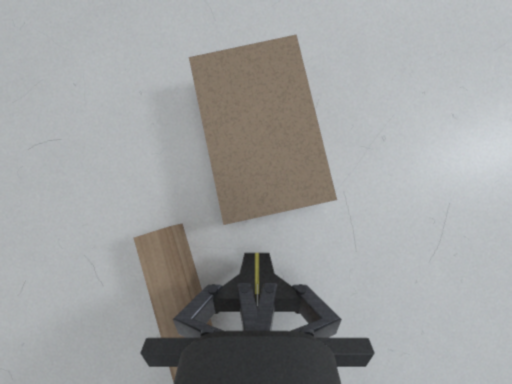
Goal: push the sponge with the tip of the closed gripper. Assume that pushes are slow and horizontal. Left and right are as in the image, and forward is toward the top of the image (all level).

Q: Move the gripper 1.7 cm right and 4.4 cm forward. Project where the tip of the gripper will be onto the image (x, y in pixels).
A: [284, 184]

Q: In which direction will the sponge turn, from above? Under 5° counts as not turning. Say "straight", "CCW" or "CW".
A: CCW

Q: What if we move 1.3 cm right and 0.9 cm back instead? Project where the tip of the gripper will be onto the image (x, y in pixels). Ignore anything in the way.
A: [278, 274]

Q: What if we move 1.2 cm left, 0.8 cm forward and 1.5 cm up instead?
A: [234, 250]

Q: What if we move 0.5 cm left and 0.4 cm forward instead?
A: [247, 252]

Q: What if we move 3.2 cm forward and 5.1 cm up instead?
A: [257, 204]
